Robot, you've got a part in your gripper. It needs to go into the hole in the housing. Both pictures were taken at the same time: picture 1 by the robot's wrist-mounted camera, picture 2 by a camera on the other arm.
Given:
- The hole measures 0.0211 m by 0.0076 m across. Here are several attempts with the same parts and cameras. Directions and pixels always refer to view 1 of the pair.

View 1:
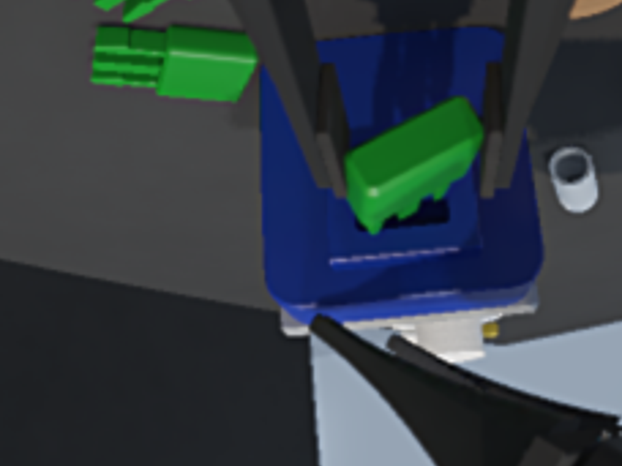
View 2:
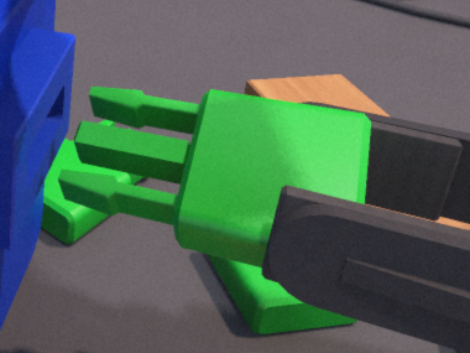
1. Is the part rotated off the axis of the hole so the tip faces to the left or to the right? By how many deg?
Left, 6°
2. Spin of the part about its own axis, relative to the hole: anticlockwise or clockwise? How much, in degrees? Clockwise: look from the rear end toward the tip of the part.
Anticlockwise, 25°
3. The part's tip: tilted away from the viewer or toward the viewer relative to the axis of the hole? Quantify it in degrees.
Away, 6°
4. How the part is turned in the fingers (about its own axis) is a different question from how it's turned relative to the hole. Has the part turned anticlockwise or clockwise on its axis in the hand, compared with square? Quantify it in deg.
Anticlockwise, 31°
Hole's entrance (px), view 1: [401, 211]
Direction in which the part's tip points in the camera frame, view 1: [-0.12, 0.22, 0.97]

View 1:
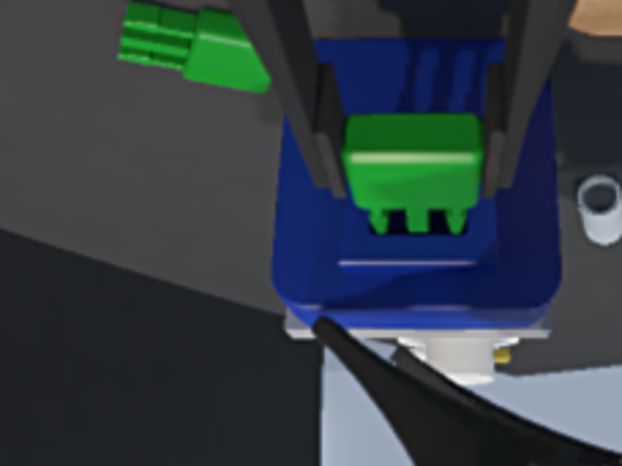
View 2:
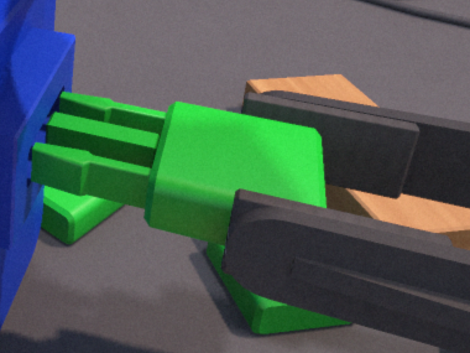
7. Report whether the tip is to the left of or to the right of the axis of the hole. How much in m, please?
0.0000 m
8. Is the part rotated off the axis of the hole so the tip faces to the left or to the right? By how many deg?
0°
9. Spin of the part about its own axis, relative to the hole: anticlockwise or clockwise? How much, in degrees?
0°
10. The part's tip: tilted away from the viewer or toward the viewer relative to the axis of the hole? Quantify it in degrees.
0°
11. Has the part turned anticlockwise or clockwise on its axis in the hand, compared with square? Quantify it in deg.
0°
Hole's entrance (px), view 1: [418, 218]
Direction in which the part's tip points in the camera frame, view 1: [0.00, 0.33, 0.94]

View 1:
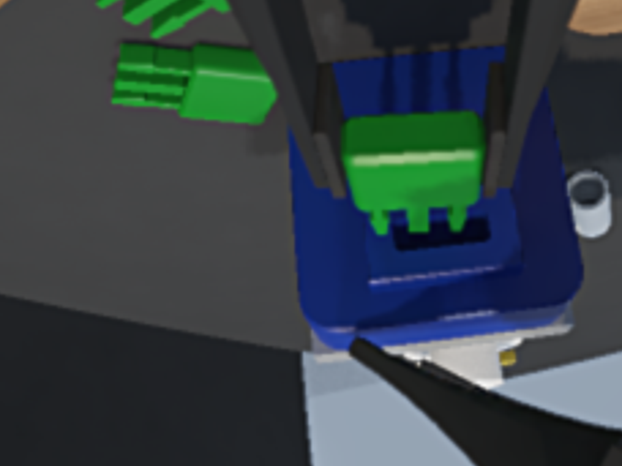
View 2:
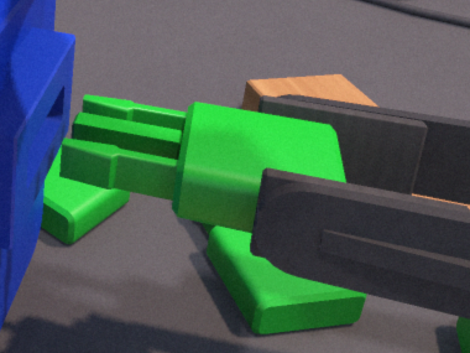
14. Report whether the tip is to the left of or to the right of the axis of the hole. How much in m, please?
Left, 0.0050 m
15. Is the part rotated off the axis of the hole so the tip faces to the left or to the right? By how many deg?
Right, 1°
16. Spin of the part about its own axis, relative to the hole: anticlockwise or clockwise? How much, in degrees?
Clockwise, 4°
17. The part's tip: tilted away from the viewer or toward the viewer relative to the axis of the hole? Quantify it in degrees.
Away, 1°
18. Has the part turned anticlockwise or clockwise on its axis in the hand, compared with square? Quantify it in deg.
Anticlockwise, 3°
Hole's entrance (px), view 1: [441, 230]
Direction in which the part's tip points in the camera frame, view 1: [0.00, 0.33, 0.94]

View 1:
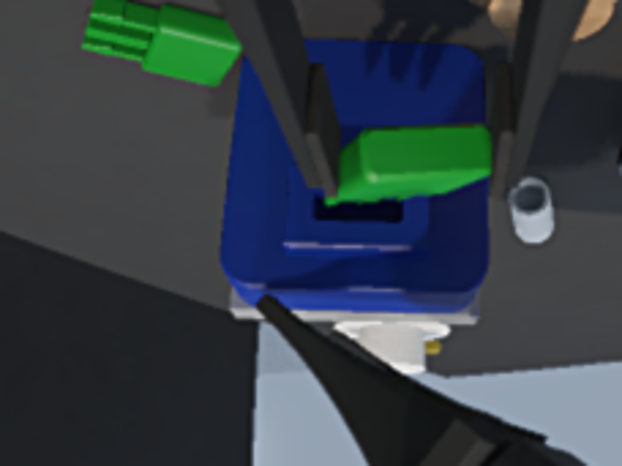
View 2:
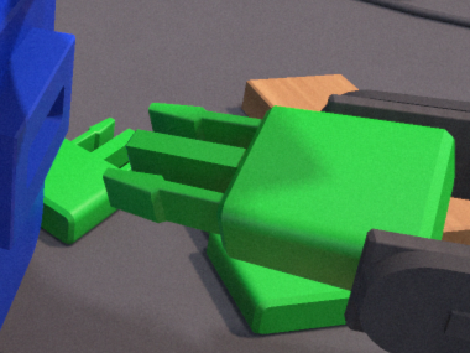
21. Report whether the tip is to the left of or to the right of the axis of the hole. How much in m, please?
Right, 0.0015 m
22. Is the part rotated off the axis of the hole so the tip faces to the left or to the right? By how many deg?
Left, 16°
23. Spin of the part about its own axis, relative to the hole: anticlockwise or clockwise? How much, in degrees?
Anticlockwise, 10°
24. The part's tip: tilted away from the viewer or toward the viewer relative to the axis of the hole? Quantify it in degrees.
Away, 14°
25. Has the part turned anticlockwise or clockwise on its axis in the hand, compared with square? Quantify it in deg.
Anticlockwise, 7°
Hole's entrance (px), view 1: [358, 206]
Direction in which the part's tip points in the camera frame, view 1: [-0.36, 0.11, 0.93]
